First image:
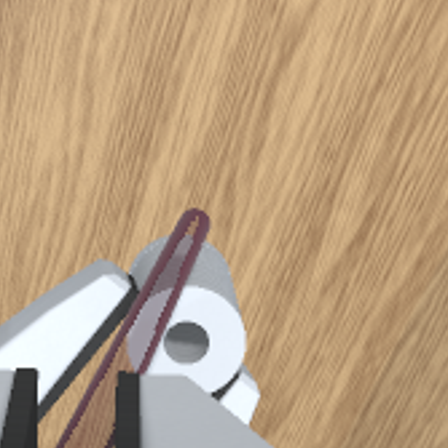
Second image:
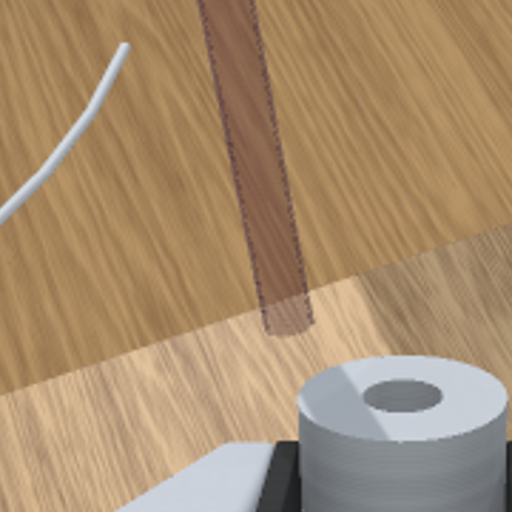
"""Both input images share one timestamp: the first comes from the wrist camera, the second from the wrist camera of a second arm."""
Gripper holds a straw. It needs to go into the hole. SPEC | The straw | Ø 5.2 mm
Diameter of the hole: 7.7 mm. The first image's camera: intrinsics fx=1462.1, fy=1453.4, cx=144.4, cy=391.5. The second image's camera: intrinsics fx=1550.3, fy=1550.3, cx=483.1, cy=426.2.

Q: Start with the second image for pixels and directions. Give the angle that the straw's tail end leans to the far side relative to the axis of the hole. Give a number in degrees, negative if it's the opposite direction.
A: -5
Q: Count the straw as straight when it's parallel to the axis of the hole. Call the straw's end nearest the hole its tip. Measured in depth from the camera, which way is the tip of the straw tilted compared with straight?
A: Away from the camera
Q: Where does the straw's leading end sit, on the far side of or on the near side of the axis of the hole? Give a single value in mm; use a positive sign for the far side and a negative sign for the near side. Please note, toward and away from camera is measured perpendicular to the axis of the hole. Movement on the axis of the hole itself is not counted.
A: 17.4
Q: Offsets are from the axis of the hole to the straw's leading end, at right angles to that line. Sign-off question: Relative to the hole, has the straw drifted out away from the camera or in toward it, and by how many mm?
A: Out away from the camera, 17.4 mm
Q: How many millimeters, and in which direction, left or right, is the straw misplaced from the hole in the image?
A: 11.0 mm, left
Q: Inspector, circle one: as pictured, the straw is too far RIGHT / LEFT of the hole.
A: Left
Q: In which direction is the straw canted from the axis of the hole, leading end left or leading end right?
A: right
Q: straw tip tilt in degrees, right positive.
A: 7
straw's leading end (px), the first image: (194, 224)
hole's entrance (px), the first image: (186, 343)
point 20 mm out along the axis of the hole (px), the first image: (191, 383)
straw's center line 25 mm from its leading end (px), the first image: (175, 263)
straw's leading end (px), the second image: (289, 325)
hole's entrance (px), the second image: (402, 395)
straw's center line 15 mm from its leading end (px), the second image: (263, 191)
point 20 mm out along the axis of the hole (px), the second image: (400, 191)
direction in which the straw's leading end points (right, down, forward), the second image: [0.11, 0.85, 0.51]
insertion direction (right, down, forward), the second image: [-0.01, 0.90, 0.43]
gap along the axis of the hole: 0.6 mm
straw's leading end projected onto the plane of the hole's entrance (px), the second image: (289, 330)
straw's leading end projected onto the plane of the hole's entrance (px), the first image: (194, 223)
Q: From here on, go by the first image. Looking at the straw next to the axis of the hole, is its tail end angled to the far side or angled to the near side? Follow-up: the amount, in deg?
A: 2° to the near side
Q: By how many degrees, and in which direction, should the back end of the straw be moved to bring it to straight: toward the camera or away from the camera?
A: 2°, away from the camera
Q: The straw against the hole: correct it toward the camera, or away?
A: away
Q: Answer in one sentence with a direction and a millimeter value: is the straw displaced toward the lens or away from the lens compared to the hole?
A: It is displaced 20.2 mm toward the lens.
